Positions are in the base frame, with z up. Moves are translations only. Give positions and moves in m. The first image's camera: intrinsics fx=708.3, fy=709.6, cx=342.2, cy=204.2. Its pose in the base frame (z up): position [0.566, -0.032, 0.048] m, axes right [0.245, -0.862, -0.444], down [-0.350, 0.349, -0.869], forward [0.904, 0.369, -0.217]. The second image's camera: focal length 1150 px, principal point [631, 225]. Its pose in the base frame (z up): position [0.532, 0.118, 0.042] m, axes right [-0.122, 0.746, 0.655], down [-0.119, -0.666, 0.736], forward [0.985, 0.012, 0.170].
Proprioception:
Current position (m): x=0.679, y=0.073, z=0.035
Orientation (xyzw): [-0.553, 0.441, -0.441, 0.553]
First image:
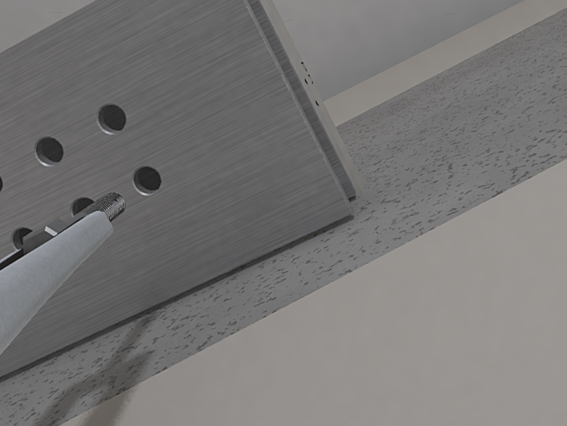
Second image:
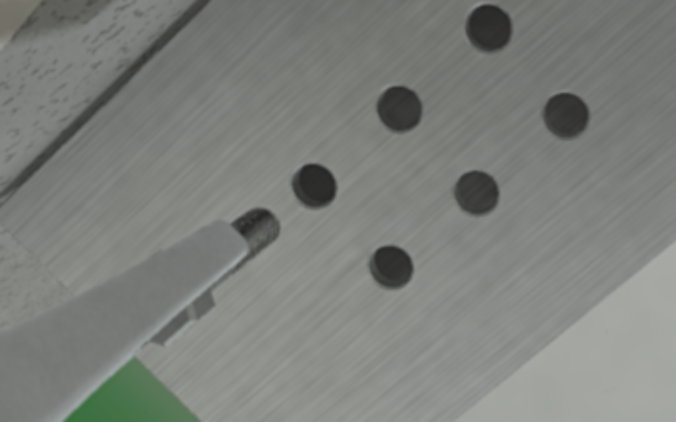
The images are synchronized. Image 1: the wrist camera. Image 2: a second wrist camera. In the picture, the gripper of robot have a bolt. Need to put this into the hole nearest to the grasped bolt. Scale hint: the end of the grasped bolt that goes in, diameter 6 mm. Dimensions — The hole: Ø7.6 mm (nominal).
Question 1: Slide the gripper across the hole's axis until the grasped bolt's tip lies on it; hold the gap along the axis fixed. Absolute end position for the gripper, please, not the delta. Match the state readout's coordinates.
x=0.679, y=0.073, z=0.035
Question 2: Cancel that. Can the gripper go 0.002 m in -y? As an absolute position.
x=0.679, y=0.071, z=0.035
